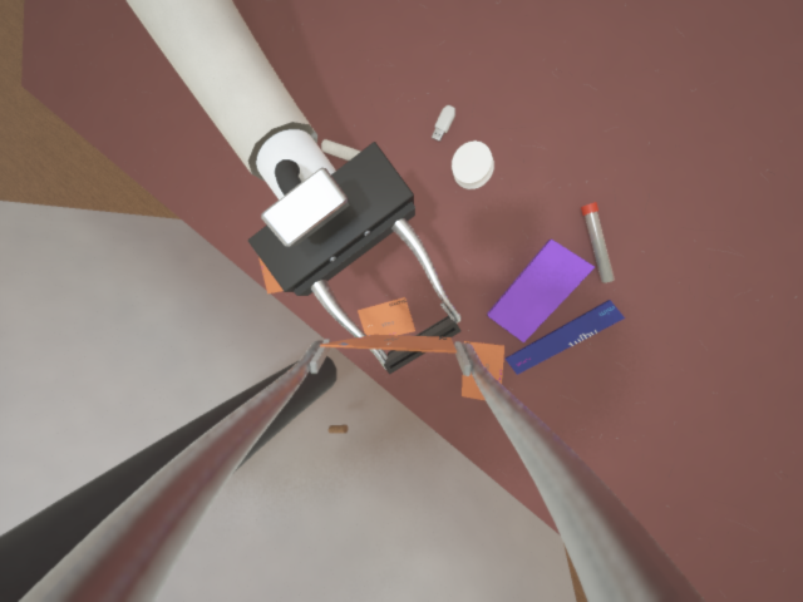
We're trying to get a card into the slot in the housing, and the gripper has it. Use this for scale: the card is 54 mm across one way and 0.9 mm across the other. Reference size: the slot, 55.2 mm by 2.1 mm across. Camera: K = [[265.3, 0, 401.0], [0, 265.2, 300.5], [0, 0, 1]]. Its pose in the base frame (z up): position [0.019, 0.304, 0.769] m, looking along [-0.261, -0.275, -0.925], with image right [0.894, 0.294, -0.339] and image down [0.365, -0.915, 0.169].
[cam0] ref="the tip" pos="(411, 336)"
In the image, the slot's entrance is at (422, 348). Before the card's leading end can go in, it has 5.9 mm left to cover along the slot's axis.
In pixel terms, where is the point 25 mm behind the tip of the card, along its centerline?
(406, 338)
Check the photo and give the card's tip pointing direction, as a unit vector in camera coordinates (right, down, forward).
[0.16, 0.08, 0.98]
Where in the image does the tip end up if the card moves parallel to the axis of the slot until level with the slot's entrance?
(411, 335)
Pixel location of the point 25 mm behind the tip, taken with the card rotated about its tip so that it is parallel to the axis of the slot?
(410, 342)
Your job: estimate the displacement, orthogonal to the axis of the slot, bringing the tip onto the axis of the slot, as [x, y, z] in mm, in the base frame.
[10.1, -6.4, -0.6]
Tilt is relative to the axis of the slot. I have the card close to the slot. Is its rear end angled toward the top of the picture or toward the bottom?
Top
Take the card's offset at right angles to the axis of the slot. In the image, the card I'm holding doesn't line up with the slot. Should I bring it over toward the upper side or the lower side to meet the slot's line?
lower
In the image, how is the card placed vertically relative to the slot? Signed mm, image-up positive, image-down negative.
+9.4 mm
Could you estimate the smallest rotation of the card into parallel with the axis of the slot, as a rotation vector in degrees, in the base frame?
[3, 7, -2]
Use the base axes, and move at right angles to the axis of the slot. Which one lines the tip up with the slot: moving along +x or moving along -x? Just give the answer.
+x
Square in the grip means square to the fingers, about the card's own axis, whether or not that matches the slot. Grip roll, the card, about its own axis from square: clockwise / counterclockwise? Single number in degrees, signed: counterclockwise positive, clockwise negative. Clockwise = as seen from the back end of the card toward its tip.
-1
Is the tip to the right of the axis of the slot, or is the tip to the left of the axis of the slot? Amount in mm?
7.4 mm left
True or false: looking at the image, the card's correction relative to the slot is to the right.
True
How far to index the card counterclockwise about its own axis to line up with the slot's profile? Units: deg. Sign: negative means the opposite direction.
33
